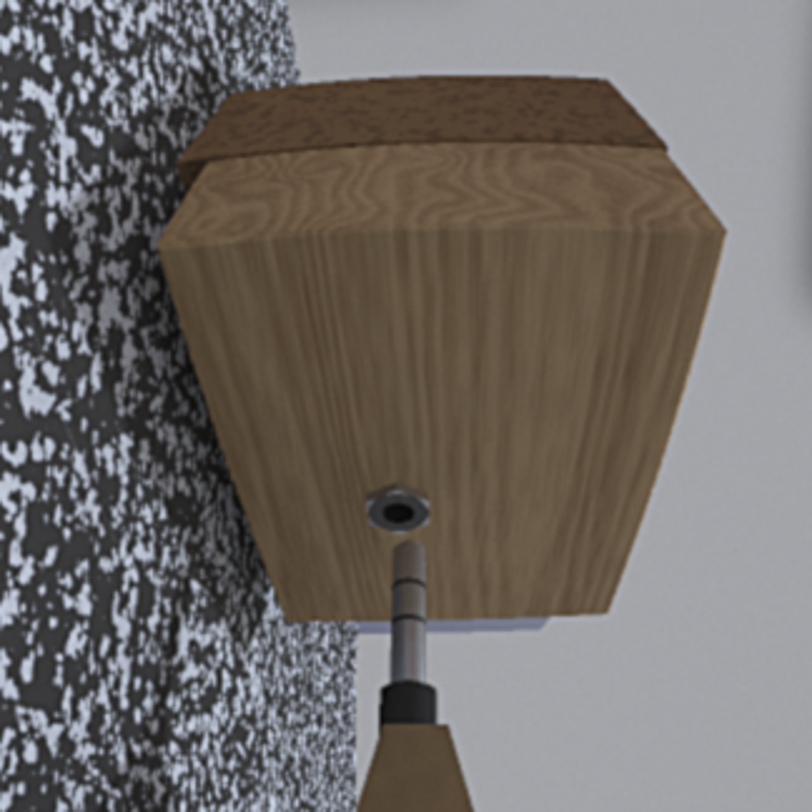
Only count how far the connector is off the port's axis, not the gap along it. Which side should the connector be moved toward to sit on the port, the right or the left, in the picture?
left
